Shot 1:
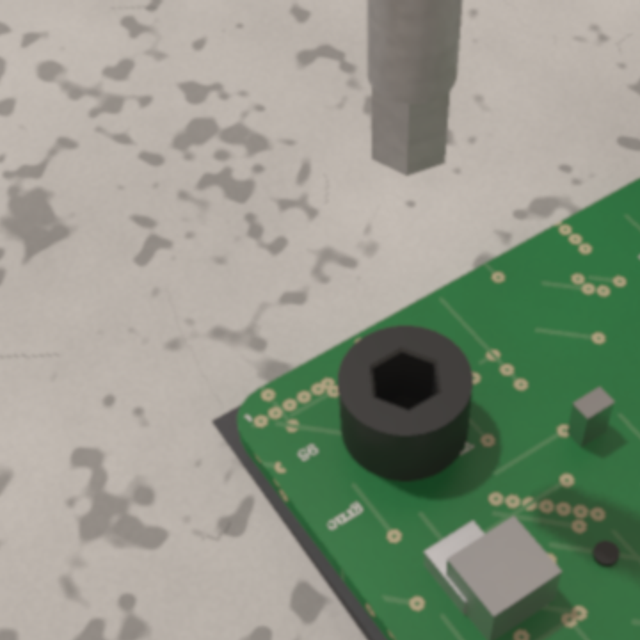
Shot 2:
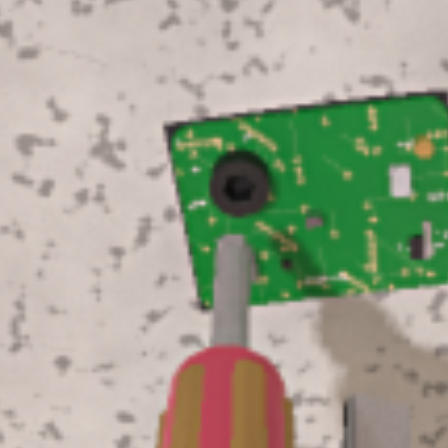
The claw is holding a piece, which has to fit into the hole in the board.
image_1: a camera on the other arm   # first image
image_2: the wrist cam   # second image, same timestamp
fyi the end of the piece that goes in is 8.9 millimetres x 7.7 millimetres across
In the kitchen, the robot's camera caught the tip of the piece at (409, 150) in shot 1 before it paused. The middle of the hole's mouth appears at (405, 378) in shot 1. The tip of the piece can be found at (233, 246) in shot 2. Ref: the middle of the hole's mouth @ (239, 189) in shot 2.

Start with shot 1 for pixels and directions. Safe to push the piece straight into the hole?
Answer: Not yet. Turn the piece 10° counterclockwise, as seen from its back end. Then slide it straight in.
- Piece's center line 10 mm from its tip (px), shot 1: (412, 73)
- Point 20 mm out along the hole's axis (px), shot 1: (406, 281)
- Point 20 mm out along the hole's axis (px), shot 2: (236, 215)
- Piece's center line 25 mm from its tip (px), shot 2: (232, 287)
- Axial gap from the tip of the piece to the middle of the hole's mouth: 41.5 mm
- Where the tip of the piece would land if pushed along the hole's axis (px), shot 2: (239, 190)
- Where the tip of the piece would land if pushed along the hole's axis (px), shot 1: (406, 379)
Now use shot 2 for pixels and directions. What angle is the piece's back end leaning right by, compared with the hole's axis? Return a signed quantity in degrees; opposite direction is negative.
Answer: 1
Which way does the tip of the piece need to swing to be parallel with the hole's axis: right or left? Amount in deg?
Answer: 1° right
